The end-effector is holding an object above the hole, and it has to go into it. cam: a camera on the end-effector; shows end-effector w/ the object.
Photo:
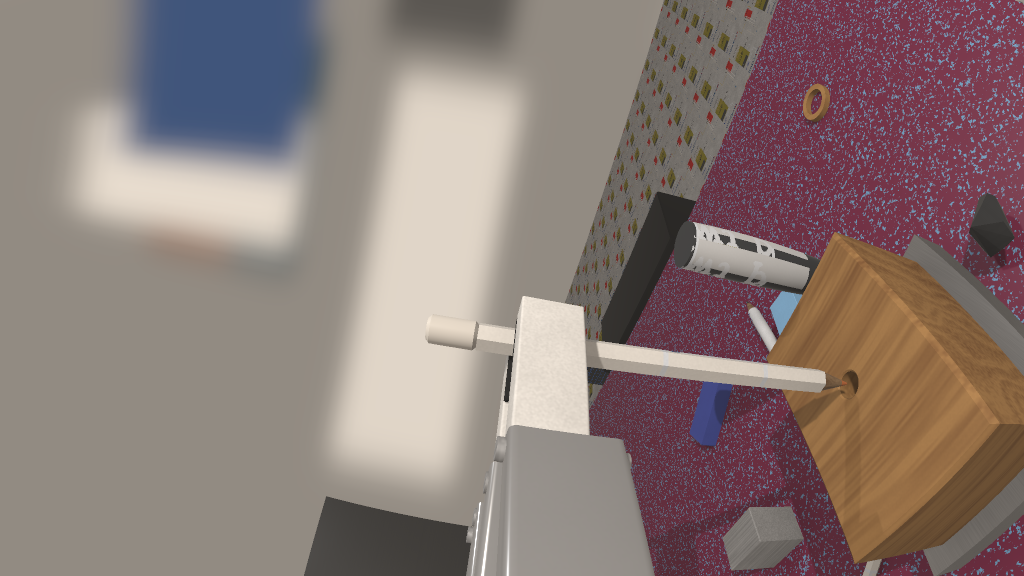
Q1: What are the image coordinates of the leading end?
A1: (846, 383)
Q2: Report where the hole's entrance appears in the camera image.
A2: (848, 384)
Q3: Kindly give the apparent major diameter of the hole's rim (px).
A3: 28 px
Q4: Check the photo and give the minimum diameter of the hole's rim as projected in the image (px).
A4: 18 px
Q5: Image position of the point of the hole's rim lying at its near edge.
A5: (857, 386)
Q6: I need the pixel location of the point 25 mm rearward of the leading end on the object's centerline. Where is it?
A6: (794, 378)
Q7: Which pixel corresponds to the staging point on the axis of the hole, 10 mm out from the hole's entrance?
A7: (829, 382)
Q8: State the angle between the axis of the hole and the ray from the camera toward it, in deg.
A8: 44.7°
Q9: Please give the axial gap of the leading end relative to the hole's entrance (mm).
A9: 2.2 mm
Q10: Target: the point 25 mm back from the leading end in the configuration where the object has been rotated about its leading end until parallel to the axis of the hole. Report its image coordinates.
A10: (795, 376)
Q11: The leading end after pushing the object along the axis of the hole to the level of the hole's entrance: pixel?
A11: (850, 384)
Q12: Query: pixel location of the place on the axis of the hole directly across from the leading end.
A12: (844, 384)
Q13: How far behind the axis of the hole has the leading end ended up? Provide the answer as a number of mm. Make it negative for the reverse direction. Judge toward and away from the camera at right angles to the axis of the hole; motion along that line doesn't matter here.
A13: -1.1
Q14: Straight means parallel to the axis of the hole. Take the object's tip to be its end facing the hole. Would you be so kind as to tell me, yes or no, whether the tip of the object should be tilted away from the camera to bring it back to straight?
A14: Yes
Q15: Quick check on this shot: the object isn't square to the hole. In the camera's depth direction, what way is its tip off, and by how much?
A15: Toward the camera, 1.6°
